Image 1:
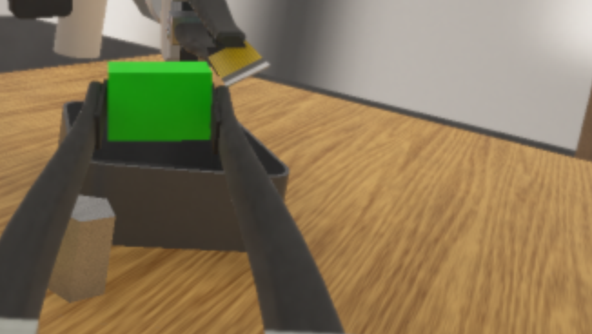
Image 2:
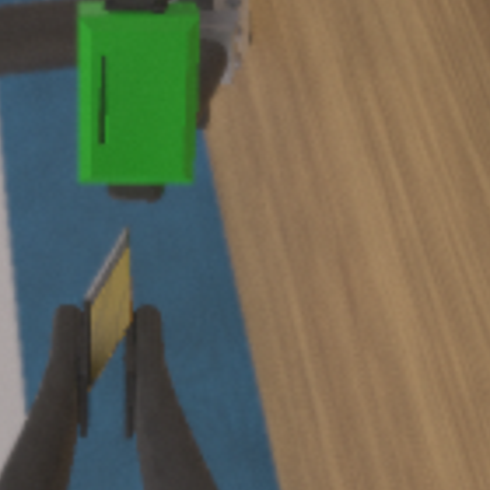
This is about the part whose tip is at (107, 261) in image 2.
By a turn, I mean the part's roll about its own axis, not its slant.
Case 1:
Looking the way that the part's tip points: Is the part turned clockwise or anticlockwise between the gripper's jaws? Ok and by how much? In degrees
Clockwise, 28 degrees

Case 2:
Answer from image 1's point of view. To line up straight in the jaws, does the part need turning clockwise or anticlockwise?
Clockwise

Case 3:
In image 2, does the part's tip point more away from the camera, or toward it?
Away
